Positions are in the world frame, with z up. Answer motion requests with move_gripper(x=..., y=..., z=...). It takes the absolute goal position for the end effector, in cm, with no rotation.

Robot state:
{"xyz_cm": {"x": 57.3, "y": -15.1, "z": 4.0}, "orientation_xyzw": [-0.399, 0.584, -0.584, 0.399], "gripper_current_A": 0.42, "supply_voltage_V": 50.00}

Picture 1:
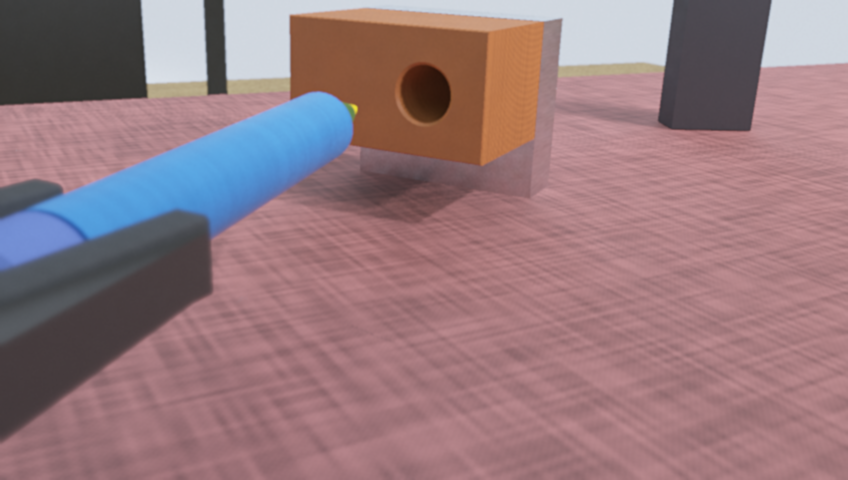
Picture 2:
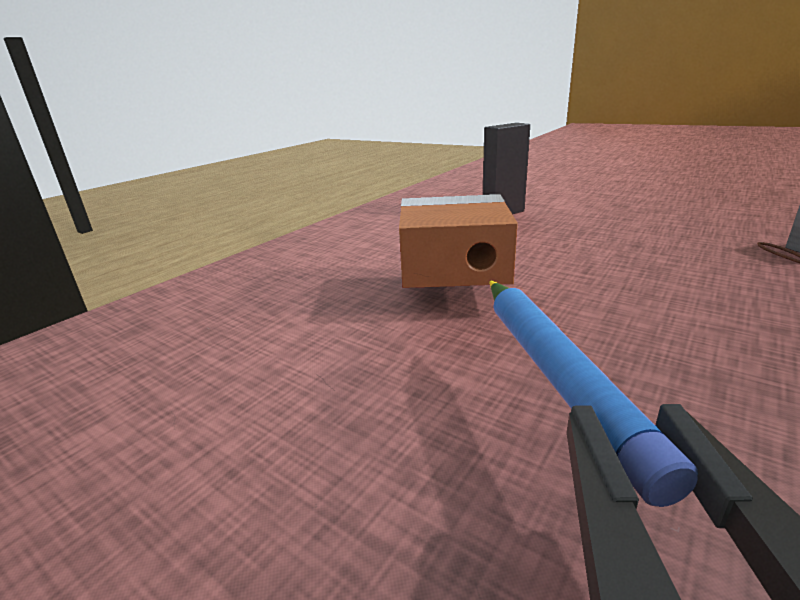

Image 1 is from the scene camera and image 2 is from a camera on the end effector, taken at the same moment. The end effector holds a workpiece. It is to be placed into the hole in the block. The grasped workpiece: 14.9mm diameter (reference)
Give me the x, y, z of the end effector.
{"x": 57.3, "y": -15.1, "z": 4.0}
